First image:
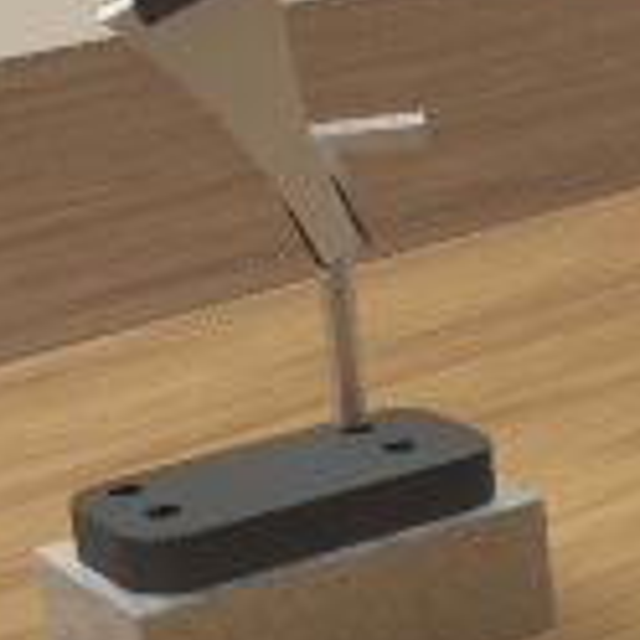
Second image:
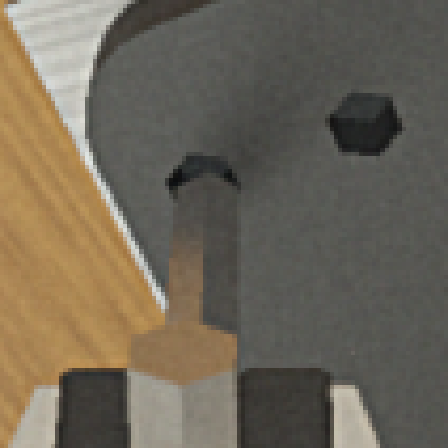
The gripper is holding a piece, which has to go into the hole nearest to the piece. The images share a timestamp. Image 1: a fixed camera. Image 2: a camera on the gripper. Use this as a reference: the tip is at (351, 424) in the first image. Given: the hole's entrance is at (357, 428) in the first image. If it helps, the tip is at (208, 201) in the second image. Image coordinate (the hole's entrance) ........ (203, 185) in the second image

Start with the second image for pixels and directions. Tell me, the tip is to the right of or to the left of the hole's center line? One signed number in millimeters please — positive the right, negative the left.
0.6
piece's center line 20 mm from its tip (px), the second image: (203, 299)
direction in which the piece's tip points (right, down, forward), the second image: [0.00, -0.49, 0.87]
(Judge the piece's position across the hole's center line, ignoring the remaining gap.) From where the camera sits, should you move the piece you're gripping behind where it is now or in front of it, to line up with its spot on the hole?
In front
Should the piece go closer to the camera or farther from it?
Closer
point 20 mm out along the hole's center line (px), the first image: (348, 341)
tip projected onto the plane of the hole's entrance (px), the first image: (352, 430)
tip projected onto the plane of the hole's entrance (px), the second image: (208, 196)
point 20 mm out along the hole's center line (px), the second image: (198, 281)
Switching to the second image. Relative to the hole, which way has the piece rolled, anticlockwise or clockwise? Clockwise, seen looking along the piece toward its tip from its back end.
clockwise
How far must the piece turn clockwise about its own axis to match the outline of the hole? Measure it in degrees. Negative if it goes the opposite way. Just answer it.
-23
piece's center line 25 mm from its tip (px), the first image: (339, 314)
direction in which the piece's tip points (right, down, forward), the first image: [0.08, 0.96, 0.27]
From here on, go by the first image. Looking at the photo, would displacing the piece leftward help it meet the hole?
No
